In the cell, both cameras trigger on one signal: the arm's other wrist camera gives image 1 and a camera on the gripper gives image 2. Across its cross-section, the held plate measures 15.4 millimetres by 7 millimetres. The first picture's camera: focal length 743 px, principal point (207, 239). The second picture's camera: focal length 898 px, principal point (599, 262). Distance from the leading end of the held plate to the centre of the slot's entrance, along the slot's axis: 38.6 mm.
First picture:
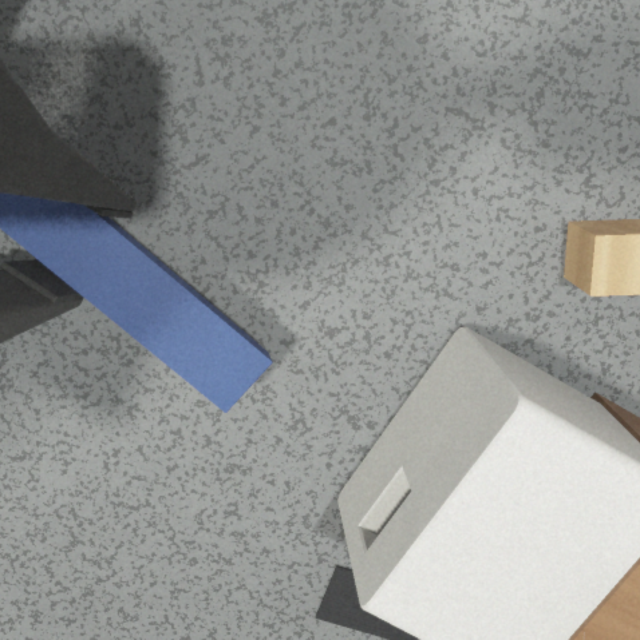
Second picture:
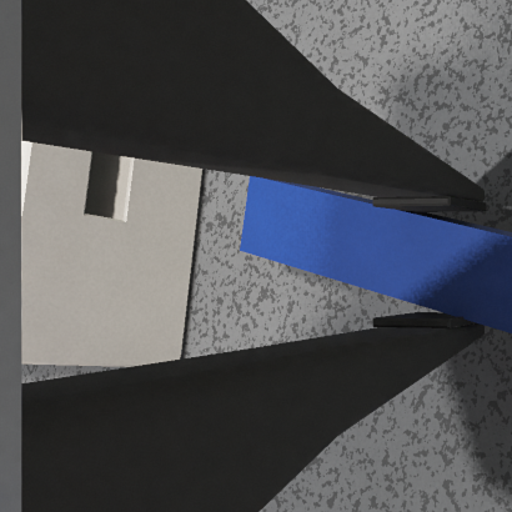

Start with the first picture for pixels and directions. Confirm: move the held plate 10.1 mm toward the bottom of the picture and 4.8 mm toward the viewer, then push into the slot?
Not yet. Swing the held plate's tail end 10 deg toward the bottom of the picture and 5 deg away from the viewer, pivoting on its tip. Twist it 7 deg clockwise, as seen from its tail end. Then make that move, and guide it straight in.
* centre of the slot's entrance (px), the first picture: (383, 509)
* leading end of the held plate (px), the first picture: (247, 382)
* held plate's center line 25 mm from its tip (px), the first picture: (162, 311)
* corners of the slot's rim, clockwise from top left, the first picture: (401, 468), (409, 491), (365, 550), (359, 525)
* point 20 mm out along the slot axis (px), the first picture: (305, 466)
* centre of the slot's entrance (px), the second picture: (110, 178)
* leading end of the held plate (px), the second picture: (258, 213)
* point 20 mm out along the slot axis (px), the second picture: (168, 174)
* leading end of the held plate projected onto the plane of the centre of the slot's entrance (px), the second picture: (142, 217)
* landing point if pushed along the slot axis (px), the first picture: (394, 462)

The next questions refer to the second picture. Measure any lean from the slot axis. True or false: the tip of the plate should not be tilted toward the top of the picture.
True

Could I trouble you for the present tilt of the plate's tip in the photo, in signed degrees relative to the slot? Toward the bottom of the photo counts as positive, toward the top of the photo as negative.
-11°

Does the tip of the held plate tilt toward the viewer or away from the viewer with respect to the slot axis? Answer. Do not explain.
away
